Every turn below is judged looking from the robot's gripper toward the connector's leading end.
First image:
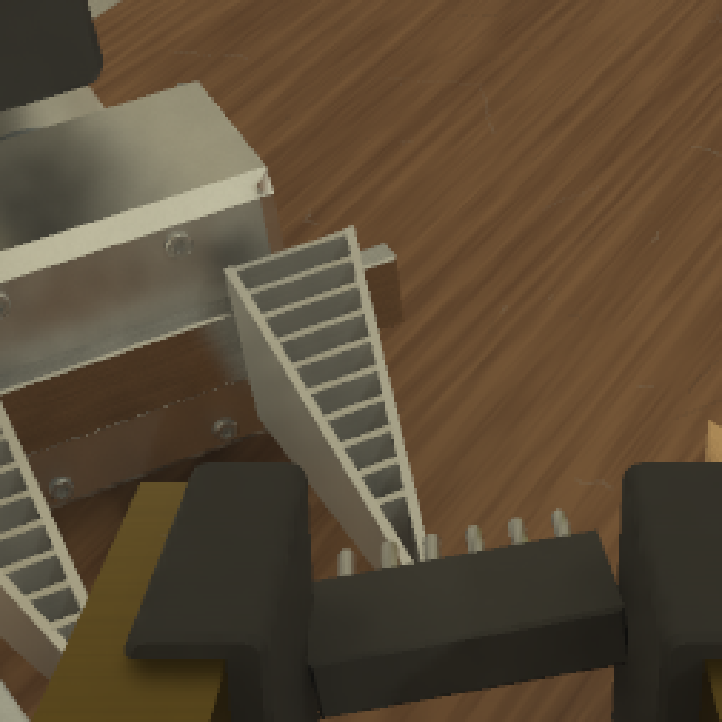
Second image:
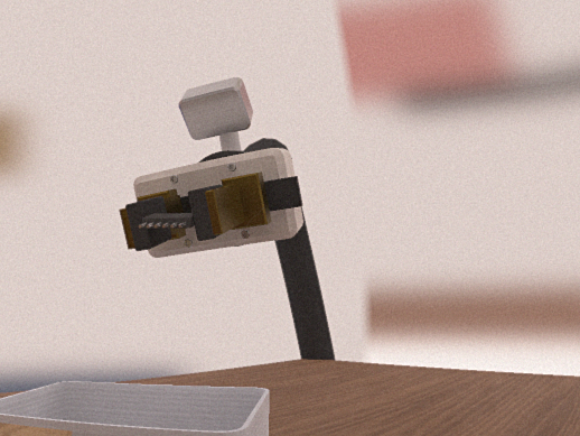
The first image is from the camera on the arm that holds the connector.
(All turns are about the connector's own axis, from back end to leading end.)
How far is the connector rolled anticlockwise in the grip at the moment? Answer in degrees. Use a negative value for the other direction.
10
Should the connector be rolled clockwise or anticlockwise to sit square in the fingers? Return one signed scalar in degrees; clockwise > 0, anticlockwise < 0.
10
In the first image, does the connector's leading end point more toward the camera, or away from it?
away
